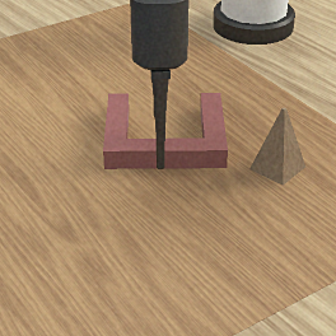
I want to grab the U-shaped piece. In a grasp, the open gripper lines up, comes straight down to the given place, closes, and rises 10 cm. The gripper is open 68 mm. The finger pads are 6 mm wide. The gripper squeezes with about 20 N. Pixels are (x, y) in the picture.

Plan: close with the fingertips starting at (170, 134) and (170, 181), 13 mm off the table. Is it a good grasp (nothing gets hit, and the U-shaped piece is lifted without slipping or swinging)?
Yes
